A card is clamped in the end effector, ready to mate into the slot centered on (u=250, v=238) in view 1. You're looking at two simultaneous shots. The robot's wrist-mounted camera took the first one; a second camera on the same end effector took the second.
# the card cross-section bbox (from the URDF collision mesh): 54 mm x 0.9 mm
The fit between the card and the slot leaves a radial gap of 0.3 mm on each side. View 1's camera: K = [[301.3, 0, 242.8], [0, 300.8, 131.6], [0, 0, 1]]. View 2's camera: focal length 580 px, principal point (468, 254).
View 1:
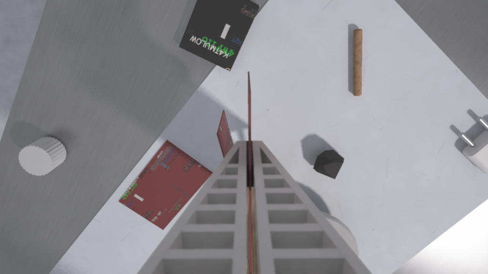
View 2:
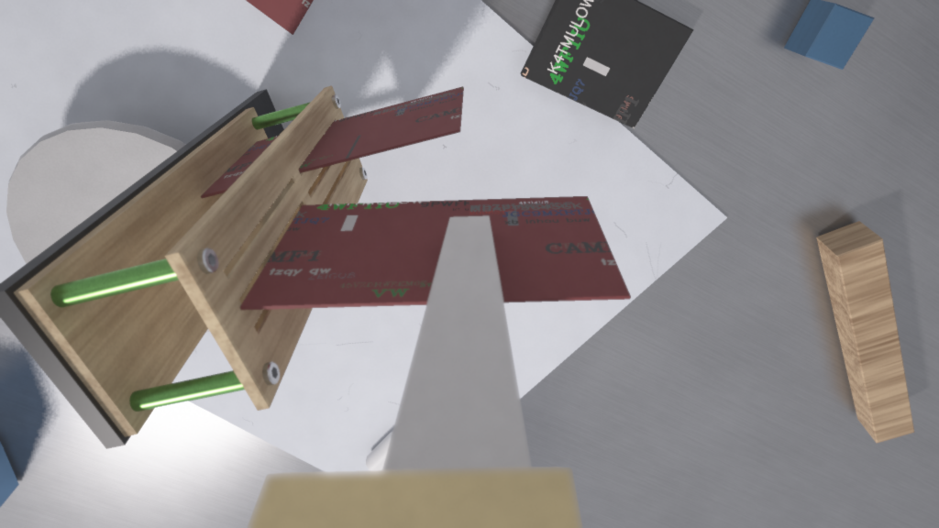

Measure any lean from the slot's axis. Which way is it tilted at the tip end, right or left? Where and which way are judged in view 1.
left
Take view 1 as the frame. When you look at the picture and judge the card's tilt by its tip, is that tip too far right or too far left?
The tip is too far left.
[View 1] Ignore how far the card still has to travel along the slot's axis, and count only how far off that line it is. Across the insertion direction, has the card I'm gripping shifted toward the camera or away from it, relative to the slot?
It has shifted toward the camera.
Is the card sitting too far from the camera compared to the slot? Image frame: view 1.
No
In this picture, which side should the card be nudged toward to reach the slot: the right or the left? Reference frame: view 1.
It should be nudged toward the right.
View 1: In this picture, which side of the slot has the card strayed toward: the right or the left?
It has strayed toward the left.
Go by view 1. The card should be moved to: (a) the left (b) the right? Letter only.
b
